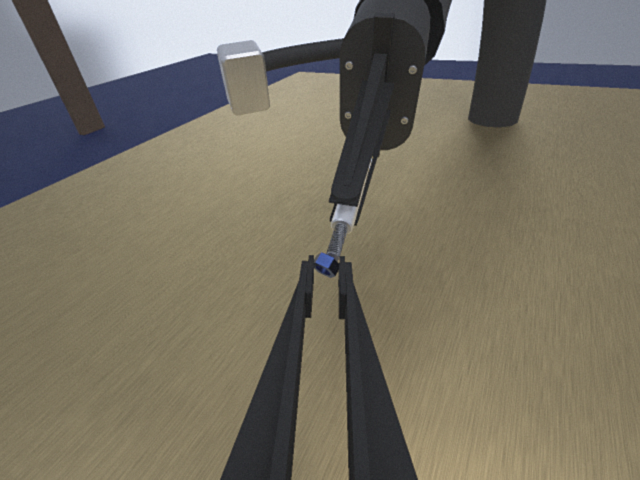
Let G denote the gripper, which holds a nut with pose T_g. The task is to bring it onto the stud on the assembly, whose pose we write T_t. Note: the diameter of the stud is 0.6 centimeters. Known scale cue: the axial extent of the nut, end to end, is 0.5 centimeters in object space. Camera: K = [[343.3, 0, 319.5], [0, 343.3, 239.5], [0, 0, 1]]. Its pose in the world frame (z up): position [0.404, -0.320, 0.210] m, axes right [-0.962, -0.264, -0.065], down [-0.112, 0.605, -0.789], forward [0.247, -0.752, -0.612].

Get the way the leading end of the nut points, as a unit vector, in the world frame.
[-0.28, -0.89, 0.36]
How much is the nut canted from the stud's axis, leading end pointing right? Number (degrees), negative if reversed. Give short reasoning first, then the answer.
Leading end at (329, 259)
10 mm back along its center line: (316, 280)
If it were straight, that would be at (322, 279)
The difference has a component of 5.5 px left
At about 2.61 px/mm, that's 5.5 / 2.61 = 2.1 mm
Its rear end leans asin(2.1 / 10) = 12° that way, so its leading end points right
=> 12
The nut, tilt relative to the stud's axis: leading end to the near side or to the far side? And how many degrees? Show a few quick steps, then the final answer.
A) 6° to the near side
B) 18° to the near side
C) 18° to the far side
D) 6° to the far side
If it were straight, the nut would be seen about 52° from end-on
It's seen about 70° from end-on
Its rear end leans 70 - 52 = 18° to the far side, so its leading end points to the near side
=> B
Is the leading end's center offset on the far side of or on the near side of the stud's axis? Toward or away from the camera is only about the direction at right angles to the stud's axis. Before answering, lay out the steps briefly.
Leading end at (329, 259), stud at (332, 257)
Gap along the axis ≈ 2.8 mm
Pushed straight on, it lands at (330, 254)
Its miss has a component of 2.3 px to the near side
Scale that way ≈ 1.54 px/mm
Offset = 2.3 / 1.54 = 1.5 mm
=> near side
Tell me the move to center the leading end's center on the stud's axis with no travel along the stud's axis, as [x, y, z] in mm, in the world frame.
[-0.5, -0.3, -1.7]
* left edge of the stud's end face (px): (325, 255)
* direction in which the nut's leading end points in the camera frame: [0.48, -0.79, 0.38]
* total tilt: 21°
